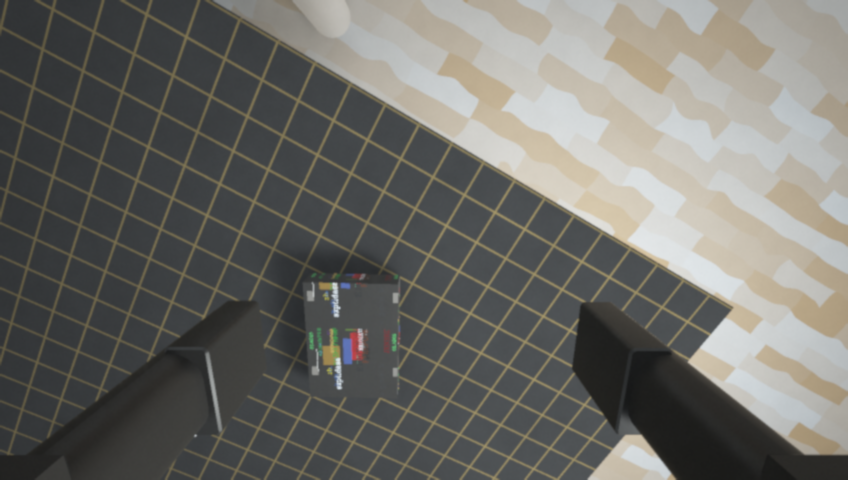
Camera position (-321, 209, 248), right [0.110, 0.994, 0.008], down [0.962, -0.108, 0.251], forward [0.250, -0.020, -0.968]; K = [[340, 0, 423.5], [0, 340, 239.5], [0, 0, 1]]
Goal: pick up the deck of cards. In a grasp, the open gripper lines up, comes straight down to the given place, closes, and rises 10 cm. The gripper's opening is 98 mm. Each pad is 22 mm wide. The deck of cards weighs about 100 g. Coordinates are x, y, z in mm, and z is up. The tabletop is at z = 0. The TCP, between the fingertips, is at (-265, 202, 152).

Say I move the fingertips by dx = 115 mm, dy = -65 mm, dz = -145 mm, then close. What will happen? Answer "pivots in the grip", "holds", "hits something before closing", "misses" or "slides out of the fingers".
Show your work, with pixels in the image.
Open fingertips: (296, 376) and (417, 376)
Their height above the table: 6 mm
Way in: clear.
The fingers overlap it by 13 mm from their tips.
Width at the pads: 68 mm
Once gripped, the pads press on it head-on.
Weight: about 100 g
Center of mass: (354, 336), 41 mm horizontally from the middle of where it's gripped
The pads can hold that.
Answer: holds

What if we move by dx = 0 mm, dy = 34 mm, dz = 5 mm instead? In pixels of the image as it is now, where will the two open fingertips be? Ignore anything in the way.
(370, 333) and (699, 334)

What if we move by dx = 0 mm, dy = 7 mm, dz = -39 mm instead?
(320, 286) and (550, 287)
